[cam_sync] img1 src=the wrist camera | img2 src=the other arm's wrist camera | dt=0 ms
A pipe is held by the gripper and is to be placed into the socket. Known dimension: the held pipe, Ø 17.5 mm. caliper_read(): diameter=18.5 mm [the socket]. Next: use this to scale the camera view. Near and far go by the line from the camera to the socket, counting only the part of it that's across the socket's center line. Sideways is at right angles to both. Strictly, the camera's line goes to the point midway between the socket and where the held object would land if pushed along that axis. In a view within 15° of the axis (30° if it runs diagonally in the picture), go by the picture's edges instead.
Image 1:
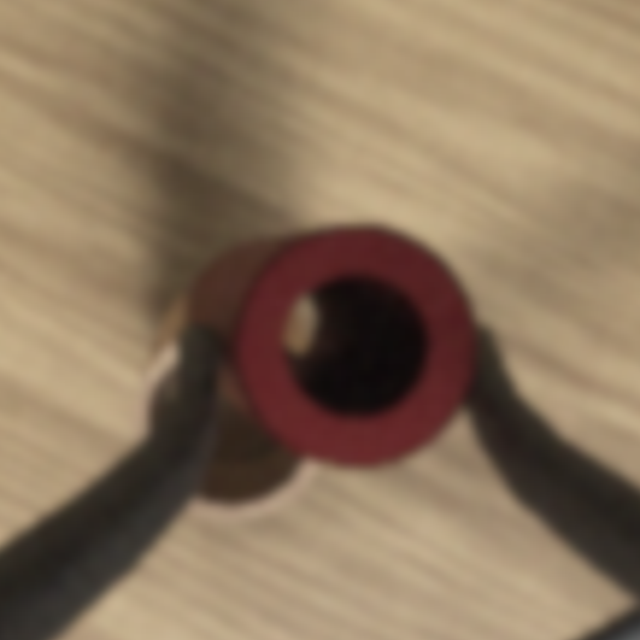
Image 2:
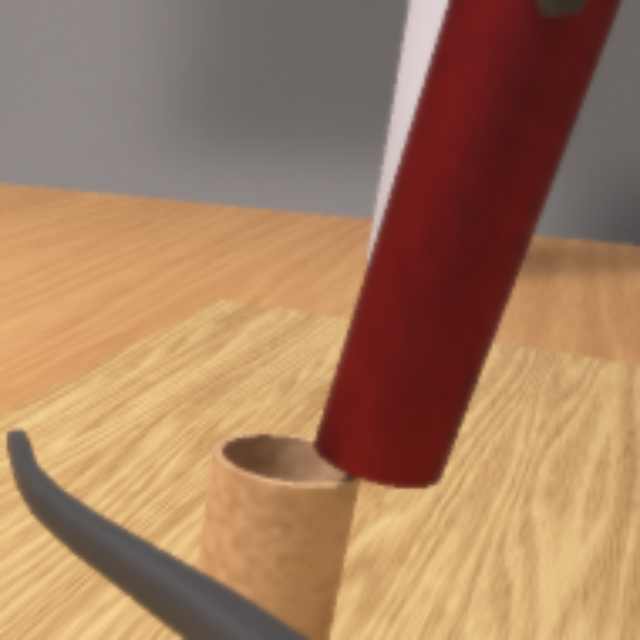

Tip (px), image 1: (265, 320)
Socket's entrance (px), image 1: (230, 424)
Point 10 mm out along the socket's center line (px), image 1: (229, 440)
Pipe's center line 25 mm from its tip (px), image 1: (288, 327)
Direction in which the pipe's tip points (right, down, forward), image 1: [-0.07, -0.03, 1.00]
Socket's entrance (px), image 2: (285, 457)
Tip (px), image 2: (376, 458)
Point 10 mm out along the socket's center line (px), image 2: (296, 394)
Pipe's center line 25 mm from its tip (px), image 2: (432, 292)
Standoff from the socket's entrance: 2.4 mm
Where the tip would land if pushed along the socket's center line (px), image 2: (373, 473)
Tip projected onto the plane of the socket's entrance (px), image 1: (265, 318)
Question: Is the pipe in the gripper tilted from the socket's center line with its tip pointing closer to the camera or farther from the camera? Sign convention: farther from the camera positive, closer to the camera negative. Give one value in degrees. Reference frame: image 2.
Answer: 3
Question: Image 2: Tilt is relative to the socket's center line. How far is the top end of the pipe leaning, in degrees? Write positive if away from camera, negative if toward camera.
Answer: -3°
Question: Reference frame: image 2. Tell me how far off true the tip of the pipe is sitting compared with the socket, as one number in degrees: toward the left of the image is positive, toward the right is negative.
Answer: 6°
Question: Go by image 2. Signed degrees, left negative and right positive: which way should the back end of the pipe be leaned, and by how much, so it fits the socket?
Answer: -6°
